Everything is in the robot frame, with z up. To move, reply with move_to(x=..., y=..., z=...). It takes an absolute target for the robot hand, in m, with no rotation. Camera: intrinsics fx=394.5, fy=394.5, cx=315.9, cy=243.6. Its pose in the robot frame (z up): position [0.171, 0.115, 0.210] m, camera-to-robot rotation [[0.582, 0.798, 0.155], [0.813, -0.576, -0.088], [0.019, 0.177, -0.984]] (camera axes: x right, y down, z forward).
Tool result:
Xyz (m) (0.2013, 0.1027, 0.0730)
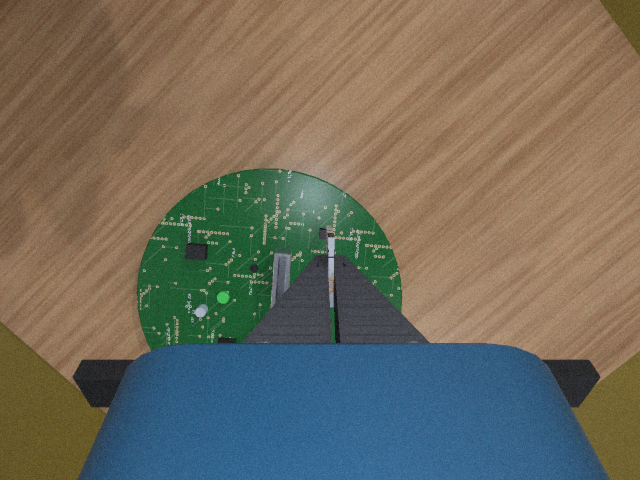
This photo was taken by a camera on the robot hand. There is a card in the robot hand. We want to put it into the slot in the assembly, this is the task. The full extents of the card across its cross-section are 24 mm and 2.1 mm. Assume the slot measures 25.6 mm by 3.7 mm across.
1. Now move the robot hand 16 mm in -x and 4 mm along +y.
move_to(x=0.1853, y=0.1067, z=0.0730)

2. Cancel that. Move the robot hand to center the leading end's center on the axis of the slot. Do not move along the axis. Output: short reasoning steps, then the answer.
Now at (0.2013, 0.1027, 0.0730)
Move by (0.0027, -0.0285, 0.0000)
x: 0.2013 + 0.0027 = 0.2040
y: 0.1027 - 0.0285 = 0.0742
z: 0.0730 + 0.0000 = 0.0730
So: move_to(x=0.2040, y=0.0742, z=0.0730)
